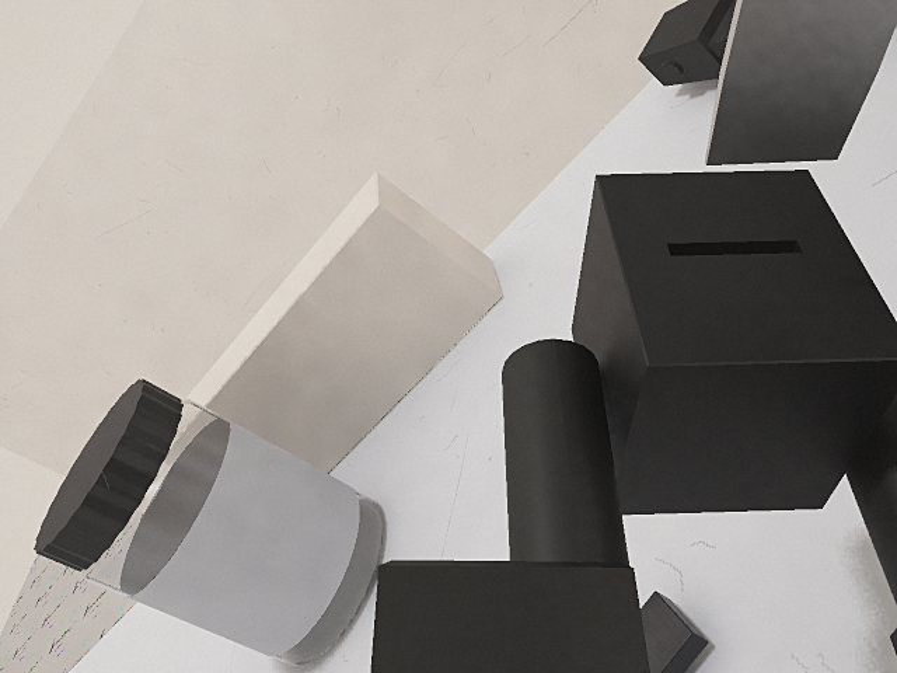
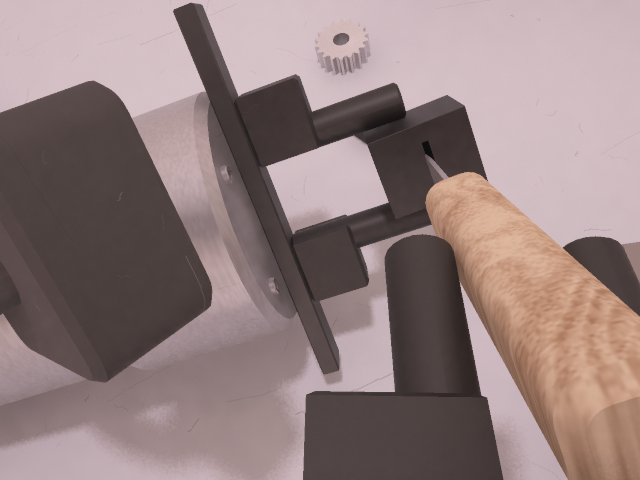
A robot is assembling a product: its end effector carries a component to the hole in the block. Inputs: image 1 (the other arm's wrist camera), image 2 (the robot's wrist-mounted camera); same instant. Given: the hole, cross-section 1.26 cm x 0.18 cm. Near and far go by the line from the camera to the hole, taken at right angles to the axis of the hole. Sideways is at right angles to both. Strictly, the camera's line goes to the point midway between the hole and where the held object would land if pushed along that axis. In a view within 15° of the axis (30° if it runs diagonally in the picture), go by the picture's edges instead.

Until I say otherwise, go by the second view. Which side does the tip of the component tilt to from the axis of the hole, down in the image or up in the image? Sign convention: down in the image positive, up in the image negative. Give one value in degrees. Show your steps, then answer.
Tip at (432, 174)
50 mm back along its center line: (484, 242)
If it were straight, that would be at (482, 249)
The difference has a component of 7.0 px up in the image
At about 5.56 px/mm, that's 7.0 / 5.56 = 1.3 mm
Its back end leans asin(1.3 / 50) = 1° that way, so its tip points down in the image
Answer: 1
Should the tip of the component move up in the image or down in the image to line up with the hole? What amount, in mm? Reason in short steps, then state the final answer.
Tip at (432, 174), hole at (432, 163)
Gap along the axis ≈ 11.1 mm
Pushed straight in, it lands at (425, 164)
Its miss has a component of 1.4 px down in the image
Scale that way ≈ 3.66 px/mm
Offset = 1.4 / 3.66 = 0.4 mm
Answer: up, 0.4 mm
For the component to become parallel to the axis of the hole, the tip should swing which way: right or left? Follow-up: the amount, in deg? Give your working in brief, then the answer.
Tip at (432, 174)
50 mm back along its center line: (484, 242)
If it were straight, that would be at (482, 249)
The difference has a component of 1.2 px right
At about 5.97 px/mm, that's 1.2 / 5.97 = 0.2 mm
Its back end leans asin(0.2 / 50) = 0° that way
Answer: 0°
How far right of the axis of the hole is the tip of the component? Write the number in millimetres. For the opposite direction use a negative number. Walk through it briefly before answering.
Tip at (432, 174), hole at (432, 163)
Gap along the axis ≈ 11.1 mm
Pushed straight in, it lands at (425, 164)
Its miss has a component of 6.6 px left
Scale that way ≈ 3.72 px/mm
Offset = 6.6 / 3.72 = 1.8 mm
Answer: -1.8
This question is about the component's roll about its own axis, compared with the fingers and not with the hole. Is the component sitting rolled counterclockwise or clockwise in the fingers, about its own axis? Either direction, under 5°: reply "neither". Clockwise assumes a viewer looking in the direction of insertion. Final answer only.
counterclockwise
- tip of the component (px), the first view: (770, 161)
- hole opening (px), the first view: (734, 248)
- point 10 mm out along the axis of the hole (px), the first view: (764, 159)
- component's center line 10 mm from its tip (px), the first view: (806, 47)
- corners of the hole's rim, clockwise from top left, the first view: (666, 243), (796, 240), (803, 252), (670, 256)
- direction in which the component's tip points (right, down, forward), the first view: [0.03, 0.69, 0.72]
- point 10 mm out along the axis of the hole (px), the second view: (438, 172)
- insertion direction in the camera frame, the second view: [0.02, -0.36, 0.93]
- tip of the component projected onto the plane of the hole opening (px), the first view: (736, 260)
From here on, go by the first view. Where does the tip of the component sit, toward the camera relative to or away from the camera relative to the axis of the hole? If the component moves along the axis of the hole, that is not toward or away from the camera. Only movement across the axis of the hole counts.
toward
